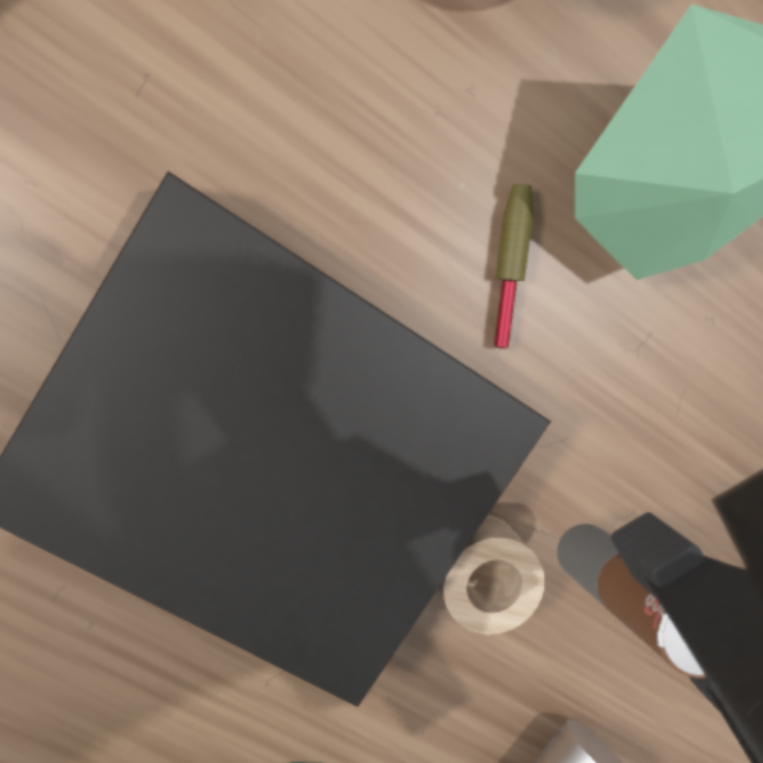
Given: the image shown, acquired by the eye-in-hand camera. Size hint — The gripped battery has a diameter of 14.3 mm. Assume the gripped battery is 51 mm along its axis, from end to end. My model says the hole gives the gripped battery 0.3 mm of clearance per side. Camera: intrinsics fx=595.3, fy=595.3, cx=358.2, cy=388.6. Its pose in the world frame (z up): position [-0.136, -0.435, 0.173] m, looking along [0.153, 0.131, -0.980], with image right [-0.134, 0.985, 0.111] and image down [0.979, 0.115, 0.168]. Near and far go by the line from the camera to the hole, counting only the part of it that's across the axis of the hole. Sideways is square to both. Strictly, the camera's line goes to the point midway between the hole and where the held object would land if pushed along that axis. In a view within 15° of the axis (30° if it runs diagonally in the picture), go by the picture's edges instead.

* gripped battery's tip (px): [584, 551]
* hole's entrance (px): [494, 586]
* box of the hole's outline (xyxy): [466, 560, 522, 613]
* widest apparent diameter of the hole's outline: 57 px
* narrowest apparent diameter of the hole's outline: 51 px
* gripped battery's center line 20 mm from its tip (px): [620, 577]
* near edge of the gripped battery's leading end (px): [565, 530]
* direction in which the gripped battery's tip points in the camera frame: [-0.01, -0.01, 1.00]

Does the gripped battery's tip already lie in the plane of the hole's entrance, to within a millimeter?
no
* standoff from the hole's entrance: 5.9 mm
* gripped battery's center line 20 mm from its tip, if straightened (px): [628, 591]
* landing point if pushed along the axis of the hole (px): [573, 541]

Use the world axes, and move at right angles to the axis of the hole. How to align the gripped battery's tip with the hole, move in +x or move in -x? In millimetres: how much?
+x, 14.1 mm

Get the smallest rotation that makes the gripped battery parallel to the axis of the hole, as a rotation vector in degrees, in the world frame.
[-7, 8, 0]

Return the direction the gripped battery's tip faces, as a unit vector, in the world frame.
[0.14, 0.12, -0.98]

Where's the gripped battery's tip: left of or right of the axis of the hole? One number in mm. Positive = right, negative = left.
23.3

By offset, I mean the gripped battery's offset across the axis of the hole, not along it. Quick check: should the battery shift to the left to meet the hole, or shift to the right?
It should shift to the left.

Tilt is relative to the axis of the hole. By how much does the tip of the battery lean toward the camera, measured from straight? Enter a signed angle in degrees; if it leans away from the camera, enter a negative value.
-10°

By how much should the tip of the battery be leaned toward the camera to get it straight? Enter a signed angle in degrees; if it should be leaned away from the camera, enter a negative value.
10°

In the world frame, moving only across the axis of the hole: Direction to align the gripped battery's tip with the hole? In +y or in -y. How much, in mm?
-y, 19.1 mm
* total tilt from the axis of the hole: 11°
